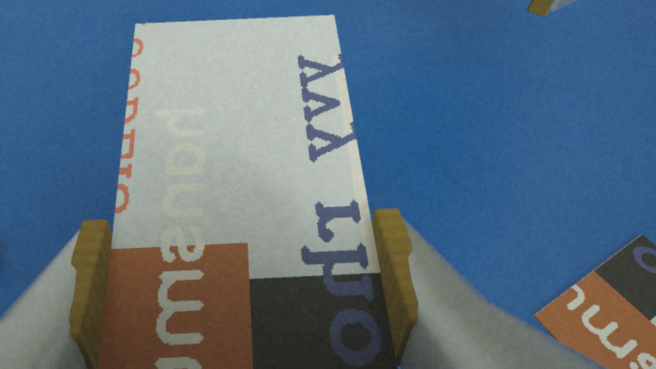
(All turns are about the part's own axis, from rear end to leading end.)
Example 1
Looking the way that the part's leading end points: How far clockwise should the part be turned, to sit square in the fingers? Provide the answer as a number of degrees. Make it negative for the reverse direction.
1.2

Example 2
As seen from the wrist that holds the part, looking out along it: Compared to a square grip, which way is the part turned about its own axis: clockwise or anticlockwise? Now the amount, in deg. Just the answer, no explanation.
anticlockwise, 1.2°

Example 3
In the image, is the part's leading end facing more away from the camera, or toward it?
away

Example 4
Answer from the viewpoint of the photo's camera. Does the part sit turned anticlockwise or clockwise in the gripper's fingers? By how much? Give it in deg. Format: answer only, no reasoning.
anticlockwise, 1.2°
